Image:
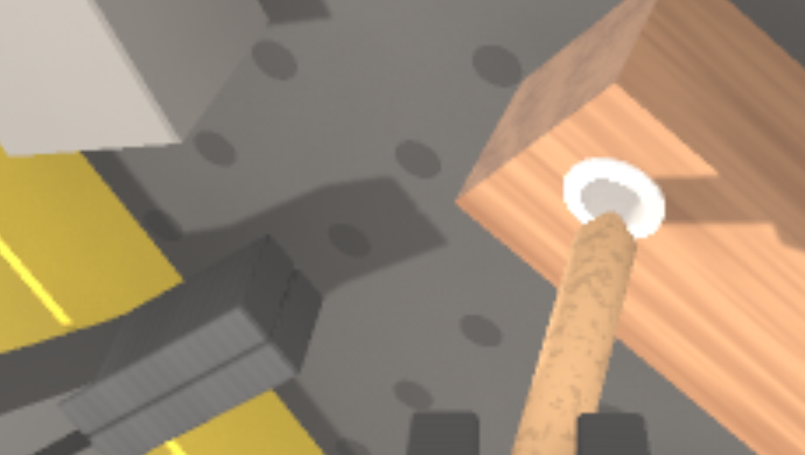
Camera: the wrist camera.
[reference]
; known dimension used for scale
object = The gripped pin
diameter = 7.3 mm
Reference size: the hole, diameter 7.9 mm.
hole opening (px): x=611, y=203
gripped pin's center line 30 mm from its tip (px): x=563, y=398
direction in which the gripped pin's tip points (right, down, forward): [0.26, -0.64, 0.73]
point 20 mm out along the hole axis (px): x=553, y=323
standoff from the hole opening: 2.3 mm
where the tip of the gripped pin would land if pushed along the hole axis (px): x=617, y=207

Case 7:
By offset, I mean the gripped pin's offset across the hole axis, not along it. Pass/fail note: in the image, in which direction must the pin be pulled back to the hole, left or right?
Left

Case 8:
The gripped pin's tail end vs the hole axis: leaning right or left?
right

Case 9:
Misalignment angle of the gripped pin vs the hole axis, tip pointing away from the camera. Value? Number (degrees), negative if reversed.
9

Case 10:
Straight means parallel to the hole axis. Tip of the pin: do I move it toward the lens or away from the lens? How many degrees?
Toward the lens, 9°

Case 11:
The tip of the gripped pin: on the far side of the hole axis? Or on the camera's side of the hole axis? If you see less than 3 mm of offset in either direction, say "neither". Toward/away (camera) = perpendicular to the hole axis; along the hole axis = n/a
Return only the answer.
neither
